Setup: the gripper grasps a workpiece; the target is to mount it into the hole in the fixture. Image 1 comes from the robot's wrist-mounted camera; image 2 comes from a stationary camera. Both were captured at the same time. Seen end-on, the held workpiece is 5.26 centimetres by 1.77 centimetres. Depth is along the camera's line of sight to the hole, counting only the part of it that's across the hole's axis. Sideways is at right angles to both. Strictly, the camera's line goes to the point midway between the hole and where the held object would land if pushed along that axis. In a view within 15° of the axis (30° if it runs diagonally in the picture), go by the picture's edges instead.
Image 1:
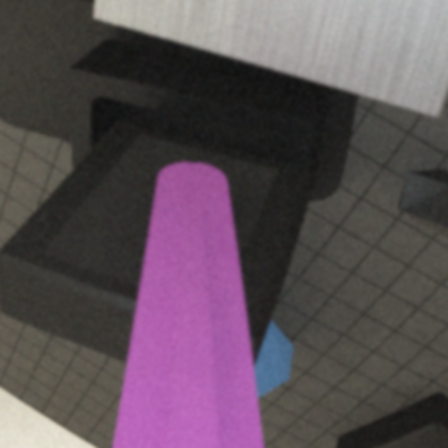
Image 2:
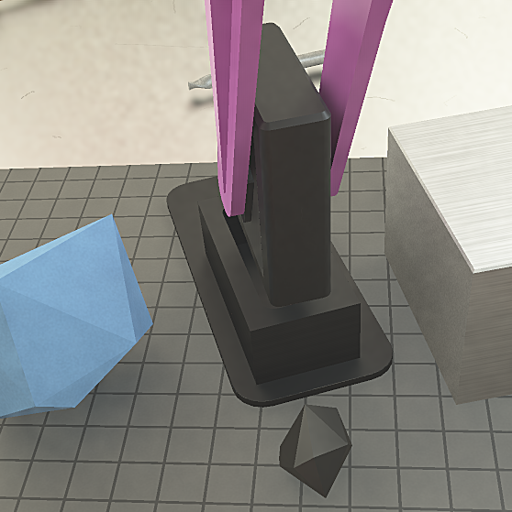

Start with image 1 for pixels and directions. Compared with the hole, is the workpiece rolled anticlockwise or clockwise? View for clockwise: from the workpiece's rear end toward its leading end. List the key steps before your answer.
Across its leading end, its midline runs from (119, 146) to (304, 196)
Matched to the hole, that would run from (119, 150) to (305, 192)
So it's rolled about 2° clockwise
=> clockwise
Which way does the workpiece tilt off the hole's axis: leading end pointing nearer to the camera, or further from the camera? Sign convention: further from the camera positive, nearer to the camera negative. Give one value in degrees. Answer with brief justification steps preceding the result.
If it were straight, the workpiece would be seen about 37° from end-on
It's seen about 36° from end-on
Its rear end leans 37 - 36 = 1° nearer to the camera, so its leading end points further from the camera
=> 1
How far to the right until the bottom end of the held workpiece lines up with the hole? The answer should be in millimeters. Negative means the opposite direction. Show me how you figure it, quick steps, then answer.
Leading end at (209, 171), hole at (183, 149)
Gap along the axis ≈ 6.9 mm
Pushed straight in, it lands at (217, 157)
Its miss has a component of 33.2 px to the right
Scale that way ≈ 3.78 px/mm
Offset = 33.2 / 3.78 = 8.8 mm
=> -8.8
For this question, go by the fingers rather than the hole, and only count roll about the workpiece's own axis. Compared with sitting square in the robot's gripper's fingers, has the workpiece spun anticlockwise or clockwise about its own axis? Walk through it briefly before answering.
Across its leading end, its midline runs from (119, 146) to (304, 196)
Square in the fingers, that would run from (119, 150) to (305, 192)
So it's rolled about 2° clockwise
=> clockwise
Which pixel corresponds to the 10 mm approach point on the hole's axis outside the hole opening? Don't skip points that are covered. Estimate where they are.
(169, 168)
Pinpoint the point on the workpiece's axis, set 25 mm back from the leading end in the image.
(176, 228)
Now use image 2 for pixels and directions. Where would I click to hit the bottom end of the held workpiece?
(279, 248)
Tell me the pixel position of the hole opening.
(272, 248)
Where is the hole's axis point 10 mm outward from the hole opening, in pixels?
(269, 222)
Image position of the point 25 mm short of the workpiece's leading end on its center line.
(275, 180)
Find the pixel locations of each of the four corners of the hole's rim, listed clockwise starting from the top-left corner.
(219, 207), (277, 193), (332, 294), (265, 311)
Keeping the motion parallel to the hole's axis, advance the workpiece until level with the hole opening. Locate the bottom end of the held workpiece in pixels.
(280, 266)
